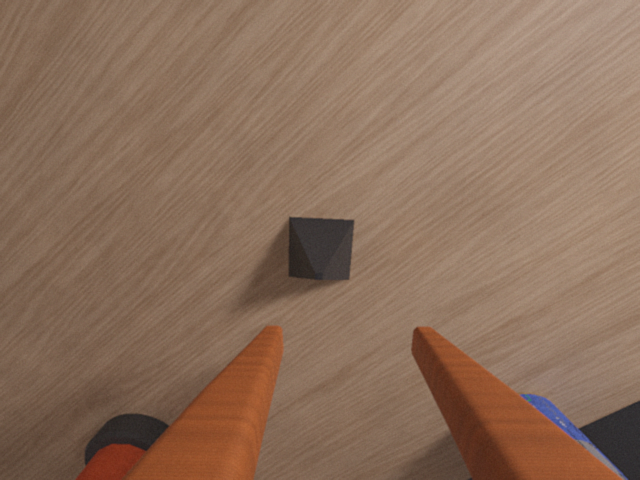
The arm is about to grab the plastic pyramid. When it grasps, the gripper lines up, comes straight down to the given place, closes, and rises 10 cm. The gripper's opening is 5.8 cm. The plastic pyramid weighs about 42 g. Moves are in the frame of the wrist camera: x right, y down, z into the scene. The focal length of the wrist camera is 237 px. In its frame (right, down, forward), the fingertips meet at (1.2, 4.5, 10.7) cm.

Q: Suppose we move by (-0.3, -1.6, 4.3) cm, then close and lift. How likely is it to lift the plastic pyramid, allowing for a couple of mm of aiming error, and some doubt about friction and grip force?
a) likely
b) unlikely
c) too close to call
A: c

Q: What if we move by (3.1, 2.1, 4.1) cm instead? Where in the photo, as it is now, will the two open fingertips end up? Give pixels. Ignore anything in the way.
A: (342, 344) and (436, 345)

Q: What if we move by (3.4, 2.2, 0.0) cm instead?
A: (359, 387) and (489, 388)

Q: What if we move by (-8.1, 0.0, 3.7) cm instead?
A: (158, 313) and (253, 314)
